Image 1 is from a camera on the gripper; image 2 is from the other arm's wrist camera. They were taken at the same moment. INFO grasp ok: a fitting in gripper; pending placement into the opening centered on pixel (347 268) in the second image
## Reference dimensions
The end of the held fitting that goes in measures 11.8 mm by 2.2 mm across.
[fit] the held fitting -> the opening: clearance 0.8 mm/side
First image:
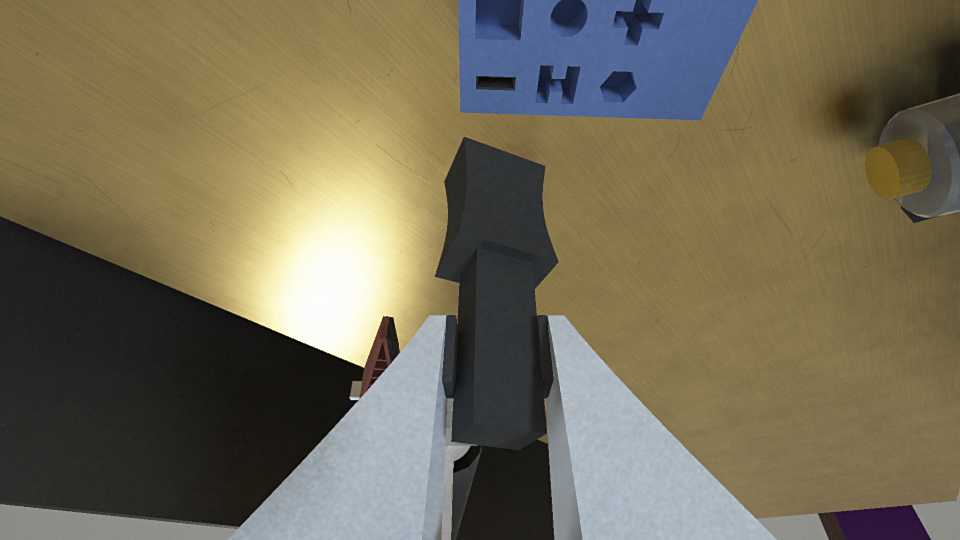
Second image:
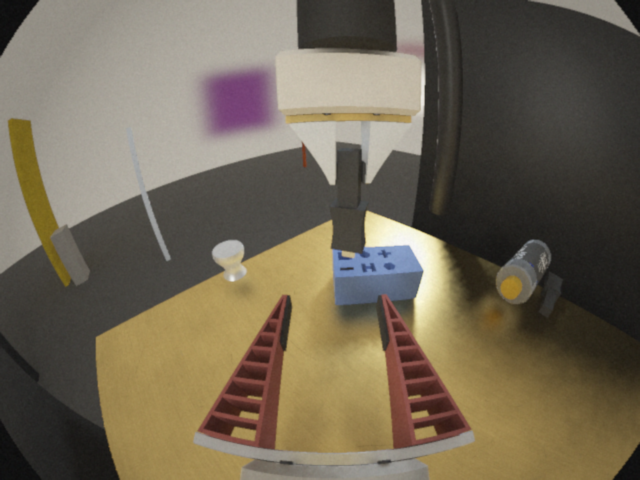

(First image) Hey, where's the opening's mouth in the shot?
(495, 83)
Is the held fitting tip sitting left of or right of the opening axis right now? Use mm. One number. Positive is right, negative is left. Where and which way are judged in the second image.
1.1
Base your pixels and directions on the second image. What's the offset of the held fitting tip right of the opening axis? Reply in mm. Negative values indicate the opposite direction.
1.1
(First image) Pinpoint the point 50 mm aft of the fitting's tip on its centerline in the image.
(495, 259)
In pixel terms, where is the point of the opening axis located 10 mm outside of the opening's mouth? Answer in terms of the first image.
(496, 97)
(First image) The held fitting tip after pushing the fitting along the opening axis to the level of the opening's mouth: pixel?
(493, 113)
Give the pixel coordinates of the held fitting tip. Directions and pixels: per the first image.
(493, 152)
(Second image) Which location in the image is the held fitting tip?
(348, 256)
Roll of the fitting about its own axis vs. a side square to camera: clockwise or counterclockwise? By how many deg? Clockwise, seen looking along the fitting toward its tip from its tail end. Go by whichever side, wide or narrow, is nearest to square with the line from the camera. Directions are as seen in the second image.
Unclear from this view: somewhere between 19 deg clockwise and 15 deg counterclockwise. A closer look or another angle would help.
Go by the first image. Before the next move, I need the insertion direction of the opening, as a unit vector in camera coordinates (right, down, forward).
[0.00, -0.78, 0.63]
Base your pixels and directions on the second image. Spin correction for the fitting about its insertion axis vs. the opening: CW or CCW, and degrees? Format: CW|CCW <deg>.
CCW 21
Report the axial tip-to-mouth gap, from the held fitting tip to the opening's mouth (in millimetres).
25.4 mm
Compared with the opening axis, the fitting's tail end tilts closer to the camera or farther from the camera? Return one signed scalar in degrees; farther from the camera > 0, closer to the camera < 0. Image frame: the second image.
0
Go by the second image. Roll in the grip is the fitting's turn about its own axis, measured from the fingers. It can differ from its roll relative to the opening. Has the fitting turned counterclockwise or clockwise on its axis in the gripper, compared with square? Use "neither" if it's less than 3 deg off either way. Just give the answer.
Clockwise
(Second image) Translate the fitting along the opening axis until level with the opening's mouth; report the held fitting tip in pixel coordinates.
(347, 276)
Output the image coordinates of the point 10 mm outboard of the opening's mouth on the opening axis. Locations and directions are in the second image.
(347, 261)
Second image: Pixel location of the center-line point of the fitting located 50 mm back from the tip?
(349, 207)
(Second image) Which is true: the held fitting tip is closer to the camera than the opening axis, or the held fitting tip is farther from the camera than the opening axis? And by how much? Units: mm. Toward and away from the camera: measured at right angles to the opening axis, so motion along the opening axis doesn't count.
Closer, 12.5 mm
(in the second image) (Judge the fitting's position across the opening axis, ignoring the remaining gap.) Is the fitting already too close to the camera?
Yes
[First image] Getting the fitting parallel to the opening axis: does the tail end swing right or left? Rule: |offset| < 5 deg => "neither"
neither
